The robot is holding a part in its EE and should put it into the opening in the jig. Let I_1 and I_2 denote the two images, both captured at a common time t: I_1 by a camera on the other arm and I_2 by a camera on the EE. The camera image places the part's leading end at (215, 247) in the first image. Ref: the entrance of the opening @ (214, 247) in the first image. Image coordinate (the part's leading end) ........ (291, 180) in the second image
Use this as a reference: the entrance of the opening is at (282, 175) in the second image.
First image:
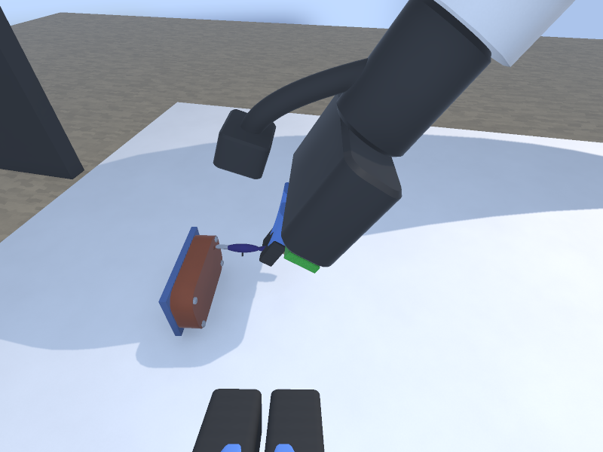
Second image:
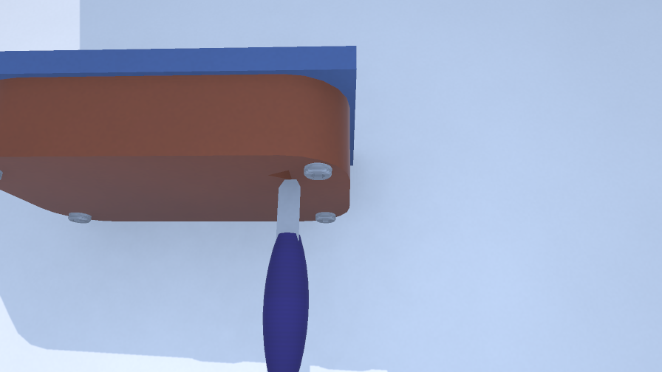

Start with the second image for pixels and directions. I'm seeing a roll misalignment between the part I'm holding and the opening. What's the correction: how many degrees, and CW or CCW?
24.3° CCW
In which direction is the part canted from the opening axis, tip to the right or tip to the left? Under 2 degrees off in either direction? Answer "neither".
neither
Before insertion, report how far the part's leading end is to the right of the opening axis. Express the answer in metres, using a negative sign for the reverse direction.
0.0015
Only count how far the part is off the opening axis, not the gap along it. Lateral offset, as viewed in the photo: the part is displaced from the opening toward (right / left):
Right
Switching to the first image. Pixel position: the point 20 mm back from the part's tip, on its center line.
(241, 248)
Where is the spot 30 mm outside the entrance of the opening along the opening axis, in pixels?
(252, 249)
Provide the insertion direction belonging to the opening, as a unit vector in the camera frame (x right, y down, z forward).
[-1.00, -0.03, 0.04]
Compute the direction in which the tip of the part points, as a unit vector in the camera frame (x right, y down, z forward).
[-1.00, -0.03, 0.04]
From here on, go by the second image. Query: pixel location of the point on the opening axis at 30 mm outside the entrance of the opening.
(274, 356)
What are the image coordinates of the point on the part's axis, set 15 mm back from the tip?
(287, 265)
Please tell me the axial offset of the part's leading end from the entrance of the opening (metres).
0.0008
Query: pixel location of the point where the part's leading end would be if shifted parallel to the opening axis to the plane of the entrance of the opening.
(291, 176)
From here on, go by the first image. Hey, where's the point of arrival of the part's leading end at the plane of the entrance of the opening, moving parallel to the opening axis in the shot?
(214, 247)
